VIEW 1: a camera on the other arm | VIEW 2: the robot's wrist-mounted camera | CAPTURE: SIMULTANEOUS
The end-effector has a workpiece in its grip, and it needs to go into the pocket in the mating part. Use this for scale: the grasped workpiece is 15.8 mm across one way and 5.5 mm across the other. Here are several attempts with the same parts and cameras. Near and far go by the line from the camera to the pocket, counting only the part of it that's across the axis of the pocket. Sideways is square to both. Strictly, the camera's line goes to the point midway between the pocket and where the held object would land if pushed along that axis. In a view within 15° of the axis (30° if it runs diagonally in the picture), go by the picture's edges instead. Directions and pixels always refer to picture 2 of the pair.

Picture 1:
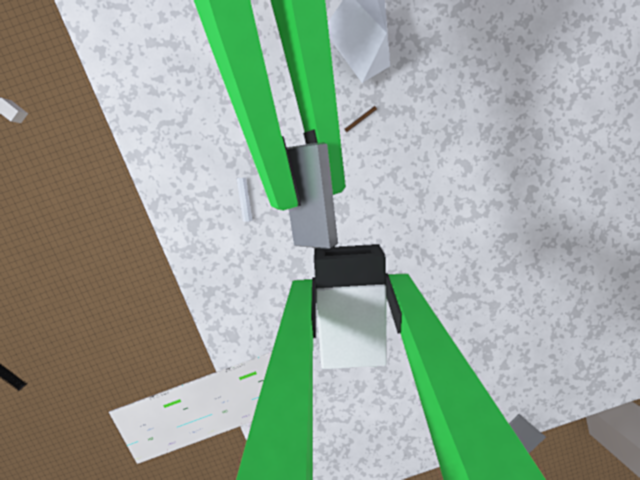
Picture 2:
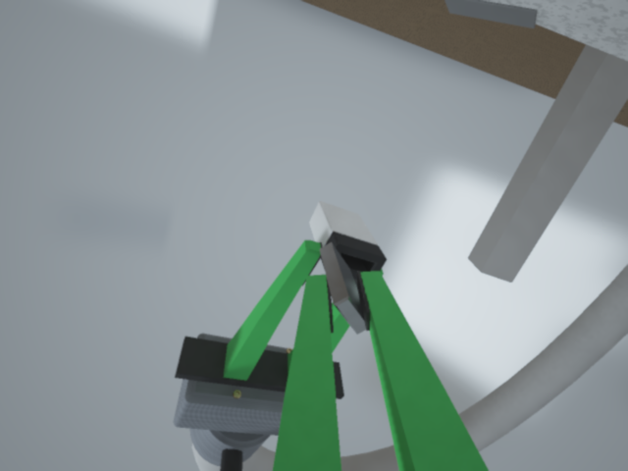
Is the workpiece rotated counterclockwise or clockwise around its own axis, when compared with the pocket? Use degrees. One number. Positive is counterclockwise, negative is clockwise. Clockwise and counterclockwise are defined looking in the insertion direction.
-35

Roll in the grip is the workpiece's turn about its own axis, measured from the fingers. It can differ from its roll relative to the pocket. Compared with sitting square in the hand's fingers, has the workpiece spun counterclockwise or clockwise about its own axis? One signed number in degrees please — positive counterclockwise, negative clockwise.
28

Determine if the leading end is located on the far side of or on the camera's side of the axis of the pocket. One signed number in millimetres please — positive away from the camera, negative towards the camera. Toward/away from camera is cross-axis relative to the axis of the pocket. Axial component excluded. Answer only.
-8.9
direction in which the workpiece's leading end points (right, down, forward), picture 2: [-0.11, -0.47, 0.88]

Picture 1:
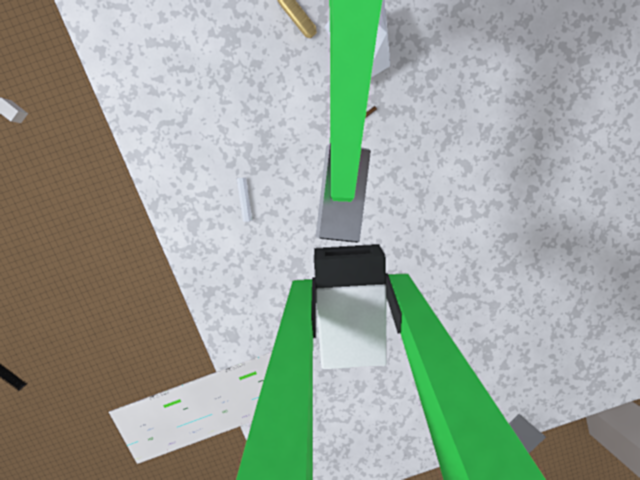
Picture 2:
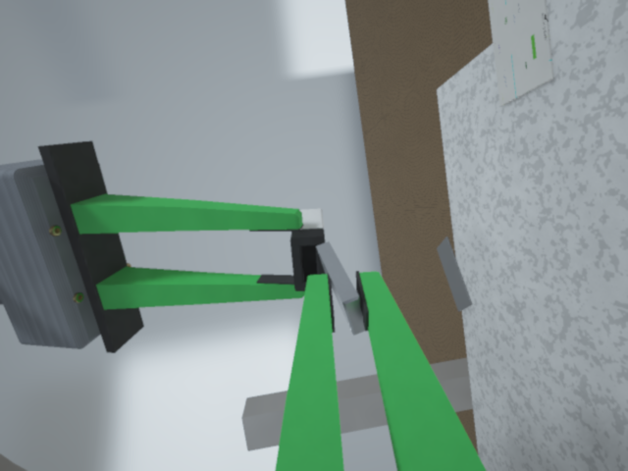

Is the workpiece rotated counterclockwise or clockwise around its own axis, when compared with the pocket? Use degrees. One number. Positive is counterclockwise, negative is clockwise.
14

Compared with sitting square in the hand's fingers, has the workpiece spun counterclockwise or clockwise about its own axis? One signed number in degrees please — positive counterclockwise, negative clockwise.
13

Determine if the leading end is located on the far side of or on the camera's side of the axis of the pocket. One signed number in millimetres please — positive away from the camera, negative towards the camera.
-3.5
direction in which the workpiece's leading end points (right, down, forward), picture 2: [-0.23, -0.48, 0.85]

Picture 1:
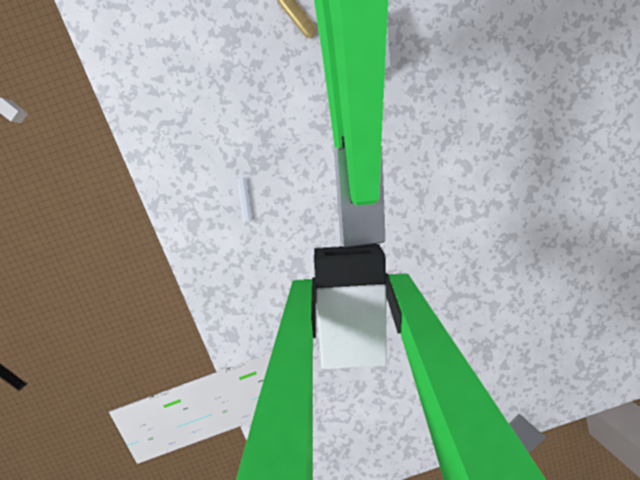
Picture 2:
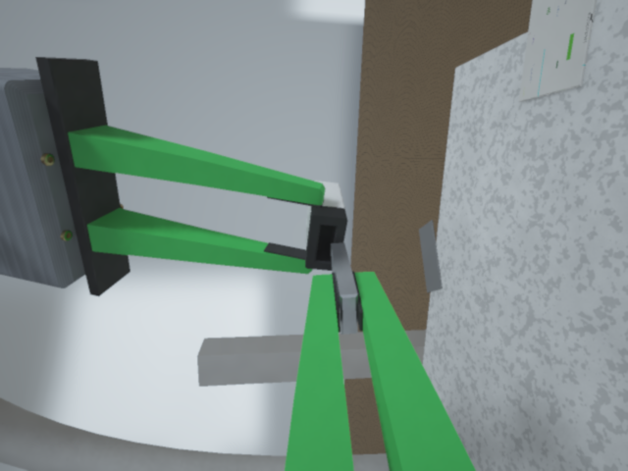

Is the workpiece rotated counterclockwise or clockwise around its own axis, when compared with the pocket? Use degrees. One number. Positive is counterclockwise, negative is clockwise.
11

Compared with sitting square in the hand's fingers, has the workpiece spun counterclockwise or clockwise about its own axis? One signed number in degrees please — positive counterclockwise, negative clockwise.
0

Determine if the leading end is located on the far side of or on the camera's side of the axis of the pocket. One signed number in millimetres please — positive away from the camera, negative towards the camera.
7.2
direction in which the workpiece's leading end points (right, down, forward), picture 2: [-0.04, -0.45, 0.89]

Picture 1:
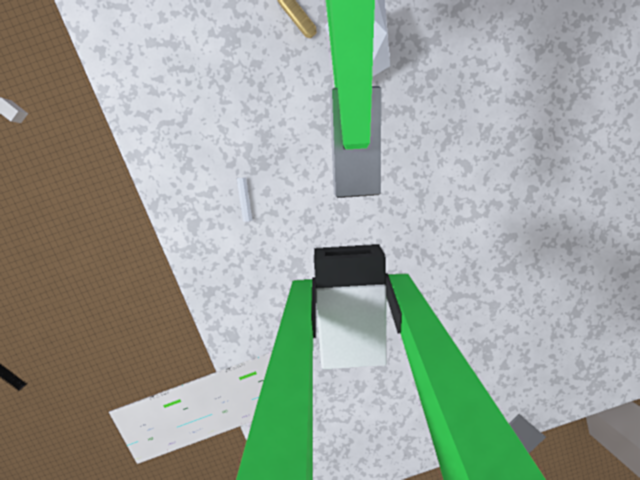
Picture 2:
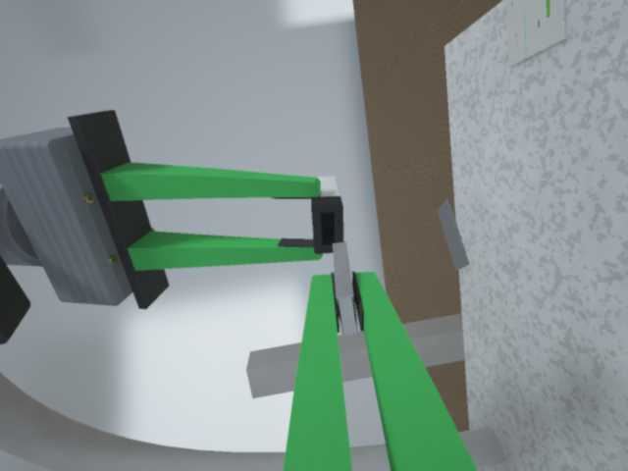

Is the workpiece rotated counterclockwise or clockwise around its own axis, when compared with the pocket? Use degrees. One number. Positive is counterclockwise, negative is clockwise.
6

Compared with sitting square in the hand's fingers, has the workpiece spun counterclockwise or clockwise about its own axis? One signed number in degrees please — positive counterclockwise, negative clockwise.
6

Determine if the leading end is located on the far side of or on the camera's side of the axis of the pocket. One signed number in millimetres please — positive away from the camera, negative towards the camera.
4.6
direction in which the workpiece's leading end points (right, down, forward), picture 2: [0.02, -0.46, 0.89]

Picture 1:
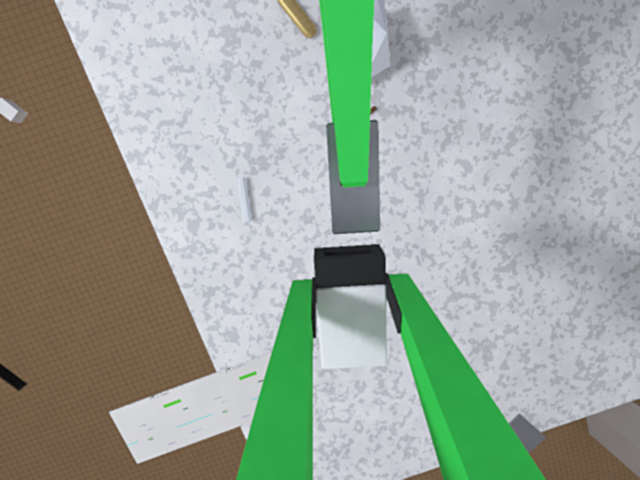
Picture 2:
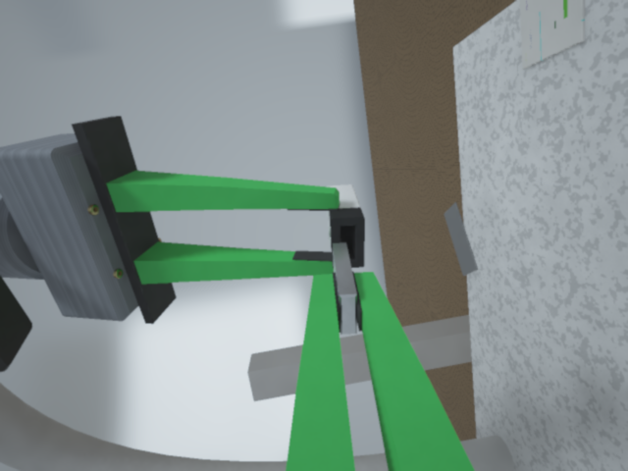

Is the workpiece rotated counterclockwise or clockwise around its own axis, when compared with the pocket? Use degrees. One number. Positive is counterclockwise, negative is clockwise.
0

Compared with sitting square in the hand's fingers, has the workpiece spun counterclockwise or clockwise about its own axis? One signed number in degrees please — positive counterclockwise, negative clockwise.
0

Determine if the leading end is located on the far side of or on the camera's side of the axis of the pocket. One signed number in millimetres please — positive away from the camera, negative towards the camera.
1.9
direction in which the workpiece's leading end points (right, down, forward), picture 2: [-0.01, -0.45, 0.89]

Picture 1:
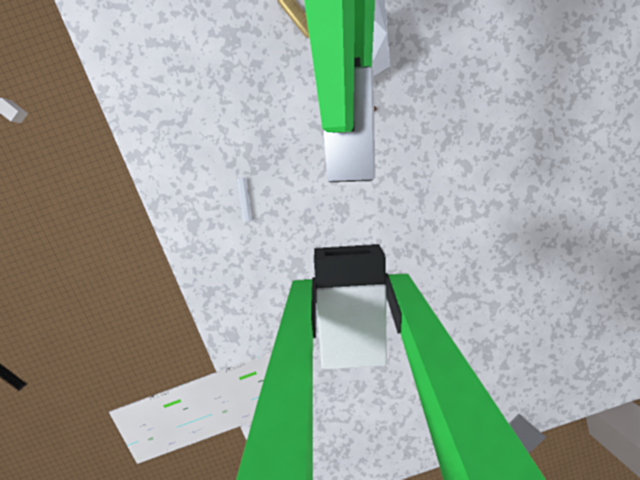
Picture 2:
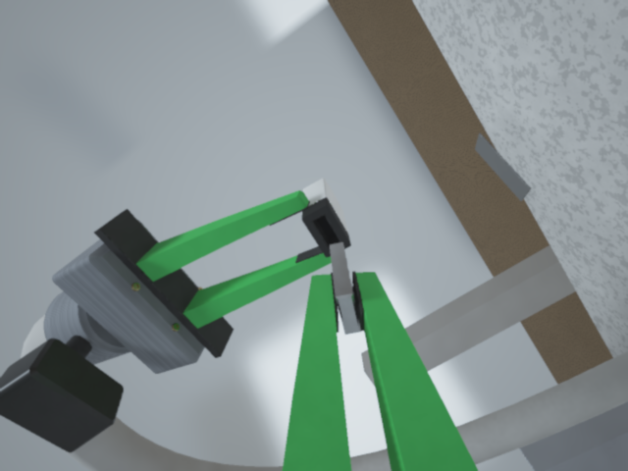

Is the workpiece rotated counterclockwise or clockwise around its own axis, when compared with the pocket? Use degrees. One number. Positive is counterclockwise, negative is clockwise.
-16

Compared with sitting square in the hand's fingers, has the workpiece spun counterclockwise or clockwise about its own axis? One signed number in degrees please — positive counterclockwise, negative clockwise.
10

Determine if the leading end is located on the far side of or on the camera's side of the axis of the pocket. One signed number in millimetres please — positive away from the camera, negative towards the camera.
1.0
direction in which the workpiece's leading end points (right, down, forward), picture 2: [-0.01, -0.45, 0.89]
